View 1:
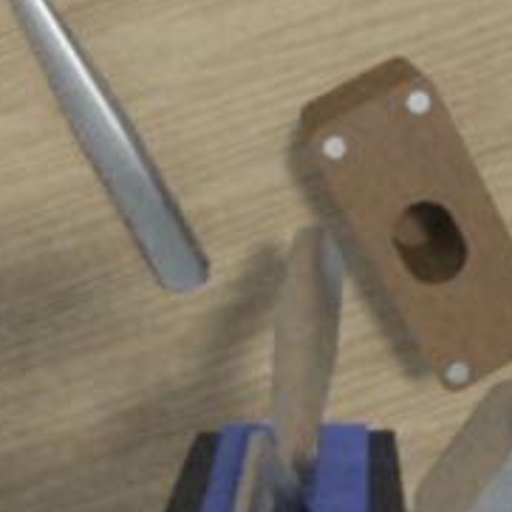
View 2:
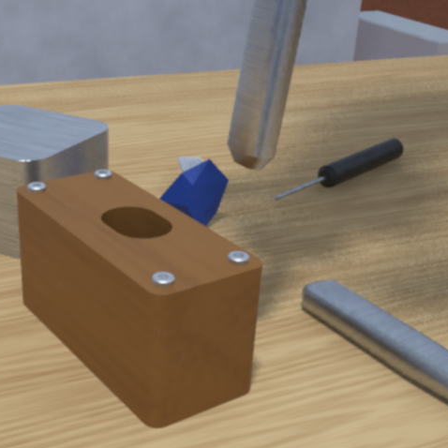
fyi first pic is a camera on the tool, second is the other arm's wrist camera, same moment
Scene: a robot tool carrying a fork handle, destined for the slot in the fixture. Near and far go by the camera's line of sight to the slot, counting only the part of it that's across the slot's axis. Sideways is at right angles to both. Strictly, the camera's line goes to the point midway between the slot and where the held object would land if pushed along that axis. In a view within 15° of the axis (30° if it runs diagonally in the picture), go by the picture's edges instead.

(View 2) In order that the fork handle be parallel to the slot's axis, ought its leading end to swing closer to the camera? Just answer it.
no
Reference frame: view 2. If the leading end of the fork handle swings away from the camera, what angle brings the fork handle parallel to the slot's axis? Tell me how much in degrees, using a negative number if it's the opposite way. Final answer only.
4
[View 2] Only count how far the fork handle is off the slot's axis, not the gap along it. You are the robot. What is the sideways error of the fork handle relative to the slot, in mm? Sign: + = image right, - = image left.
+29 mm
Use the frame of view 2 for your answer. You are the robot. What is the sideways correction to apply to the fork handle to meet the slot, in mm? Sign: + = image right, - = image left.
-29 mm
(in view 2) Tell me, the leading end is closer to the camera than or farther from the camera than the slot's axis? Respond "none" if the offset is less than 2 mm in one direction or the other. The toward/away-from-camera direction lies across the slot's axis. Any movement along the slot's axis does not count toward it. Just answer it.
none
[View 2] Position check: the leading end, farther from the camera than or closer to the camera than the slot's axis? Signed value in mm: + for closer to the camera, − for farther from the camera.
0
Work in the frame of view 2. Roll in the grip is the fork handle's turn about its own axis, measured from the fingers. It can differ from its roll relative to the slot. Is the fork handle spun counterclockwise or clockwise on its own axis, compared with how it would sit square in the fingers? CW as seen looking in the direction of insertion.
counterclockwise
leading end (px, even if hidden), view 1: (319, 249)
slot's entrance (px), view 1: (430, 243)
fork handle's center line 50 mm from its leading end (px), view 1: (306, 343)
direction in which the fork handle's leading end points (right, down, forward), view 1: [-0.05, -0.34, 0.94]
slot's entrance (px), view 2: (136, 221)
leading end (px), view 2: (247, 164)
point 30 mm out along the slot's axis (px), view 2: (138, 115)
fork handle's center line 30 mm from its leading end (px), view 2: (270, 48)
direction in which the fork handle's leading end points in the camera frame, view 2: [-0.15, 0.91, 0.39]
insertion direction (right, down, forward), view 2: [-0.04, 0.89, 0.46]
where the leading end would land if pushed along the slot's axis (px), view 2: (242, 227)
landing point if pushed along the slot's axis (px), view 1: (314, 227)
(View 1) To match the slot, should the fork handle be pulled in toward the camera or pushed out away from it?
Pushed out
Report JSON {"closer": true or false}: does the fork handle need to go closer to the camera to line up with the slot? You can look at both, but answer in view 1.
{"closer": false}
